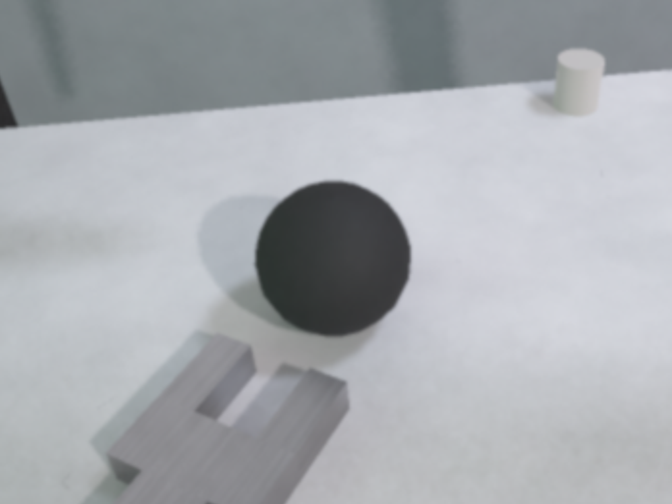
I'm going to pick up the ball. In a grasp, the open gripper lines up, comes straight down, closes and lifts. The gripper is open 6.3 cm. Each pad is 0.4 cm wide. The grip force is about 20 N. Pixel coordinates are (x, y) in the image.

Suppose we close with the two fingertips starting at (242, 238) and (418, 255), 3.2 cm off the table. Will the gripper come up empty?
No.
